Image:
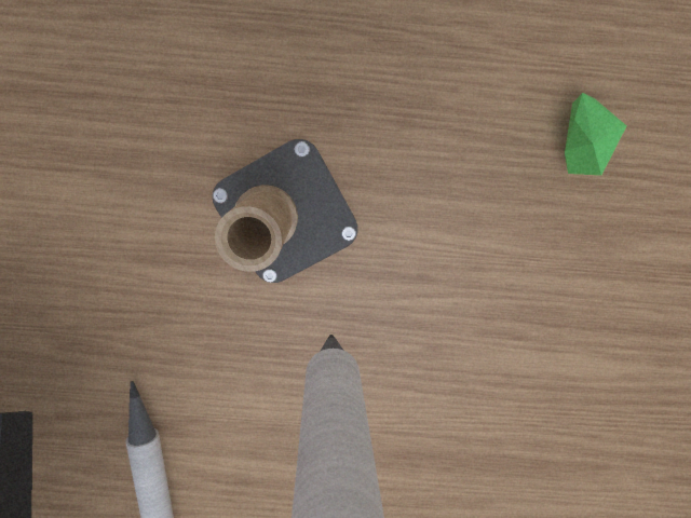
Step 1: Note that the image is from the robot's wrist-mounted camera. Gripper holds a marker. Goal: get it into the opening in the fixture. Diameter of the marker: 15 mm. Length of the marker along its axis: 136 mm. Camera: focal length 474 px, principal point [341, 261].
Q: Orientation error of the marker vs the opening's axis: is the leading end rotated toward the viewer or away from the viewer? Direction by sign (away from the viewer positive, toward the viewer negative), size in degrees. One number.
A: +5
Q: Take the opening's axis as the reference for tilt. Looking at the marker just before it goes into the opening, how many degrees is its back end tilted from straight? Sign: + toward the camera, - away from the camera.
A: +5°
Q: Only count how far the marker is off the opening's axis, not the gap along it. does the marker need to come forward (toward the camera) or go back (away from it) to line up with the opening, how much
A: forward, 21.2 mm
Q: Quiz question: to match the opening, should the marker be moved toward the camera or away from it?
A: Toward it
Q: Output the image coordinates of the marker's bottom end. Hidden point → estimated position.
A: [331, 336]
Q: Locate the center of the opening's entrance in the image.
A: [248, 239]
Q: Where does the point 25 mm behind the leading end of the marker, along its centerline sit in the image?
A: [332, 365]
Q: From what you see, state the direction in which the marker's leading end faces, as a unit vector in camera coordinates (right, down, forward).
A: [-0.03, -0.19, 0.98]
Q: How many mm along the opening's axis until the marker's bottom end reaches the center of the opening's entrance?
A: 11.8 mm
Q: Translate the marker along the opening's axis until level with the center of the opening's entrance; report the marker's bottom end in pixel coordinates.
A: [331, 322]
